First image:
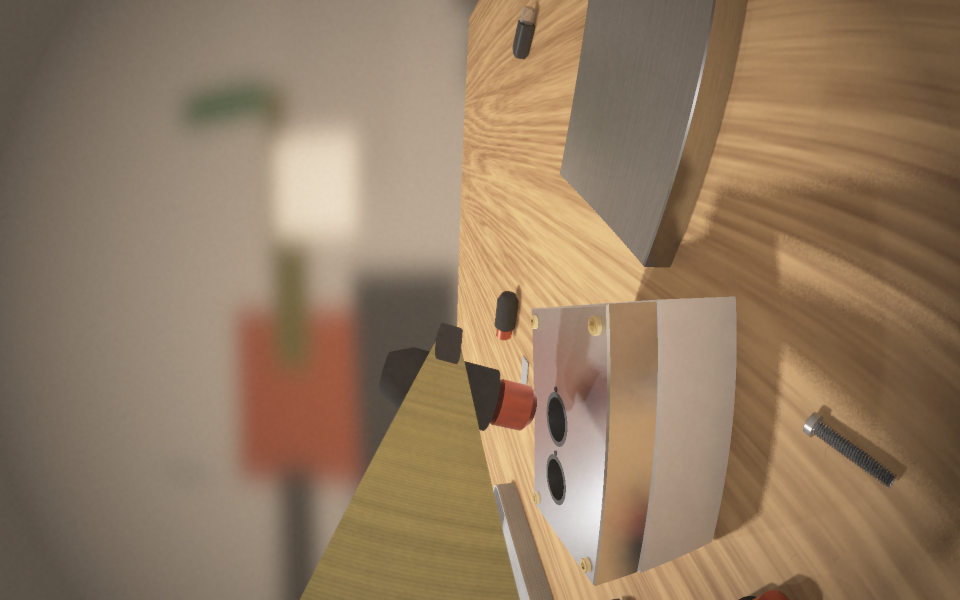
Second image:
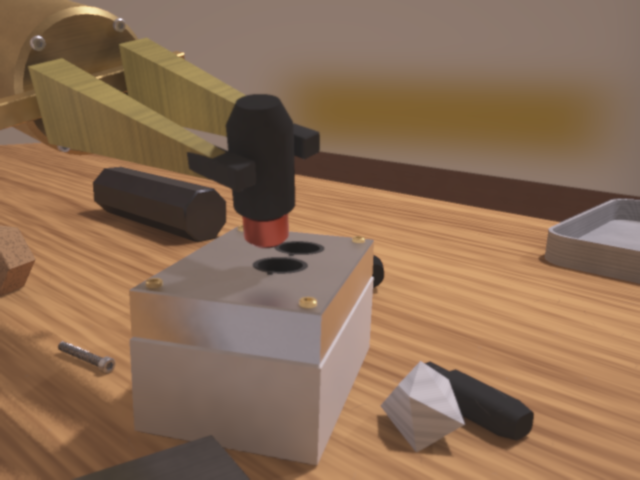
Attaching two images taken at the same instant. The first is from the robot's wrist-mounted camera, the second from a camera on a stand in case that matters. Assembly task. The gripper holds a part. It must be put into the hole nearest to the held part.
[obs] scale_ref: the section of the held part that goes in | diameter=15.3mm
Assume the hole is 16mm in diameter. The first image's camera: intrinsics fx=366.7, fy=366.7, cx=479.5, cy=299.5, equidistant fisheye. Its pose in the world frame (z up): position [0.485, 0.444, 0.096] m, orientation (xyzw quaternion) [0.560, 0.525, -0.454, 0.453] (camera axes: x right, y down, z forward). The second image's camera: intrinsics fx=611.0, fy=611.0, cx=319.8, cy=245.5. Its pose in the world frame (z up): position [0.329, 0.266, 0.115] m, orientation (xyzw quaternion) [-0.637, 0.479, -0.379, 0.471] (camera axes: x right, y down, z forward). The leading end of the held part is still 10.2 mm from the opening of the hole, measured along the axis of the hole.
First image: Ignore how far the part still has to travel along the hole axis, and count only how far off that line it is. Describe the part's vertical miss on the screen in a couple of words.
Too far up

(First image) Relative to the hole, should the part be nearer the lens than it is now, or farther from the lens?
Farther

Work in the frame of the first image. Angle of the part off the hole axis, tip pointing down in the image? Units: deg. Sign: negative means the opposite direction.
18

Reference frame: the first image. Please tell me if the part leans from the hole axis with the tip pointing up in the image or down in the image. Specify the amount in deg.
down, 18°
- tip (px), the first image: (530, 409)
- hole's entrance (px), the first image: (556, 419)
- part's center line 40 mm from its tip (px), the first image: (410, 379)
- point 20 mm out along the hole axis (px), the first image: (500, 426)
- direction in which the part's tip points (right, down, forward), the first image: [0.95, 0.27, 0.11]
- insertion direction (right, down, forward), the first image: [0.98, -0.03, 0.18]
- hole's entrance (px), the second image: (280, 265)
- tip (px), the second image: (266, 239)
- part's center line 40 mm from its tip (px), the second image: (259, 128)
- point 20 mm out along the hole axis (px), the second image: (281, 209)
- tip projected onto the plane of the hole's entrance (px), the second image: (266, 268)
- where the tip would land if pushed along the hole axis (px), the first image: (559, 406)

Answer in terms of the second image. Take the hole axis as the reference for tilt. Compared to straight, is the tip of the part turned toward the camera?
No

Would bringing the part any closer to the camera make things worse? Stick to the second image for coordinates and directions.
Yes

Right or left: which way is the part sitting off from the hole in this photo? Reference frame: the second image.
left
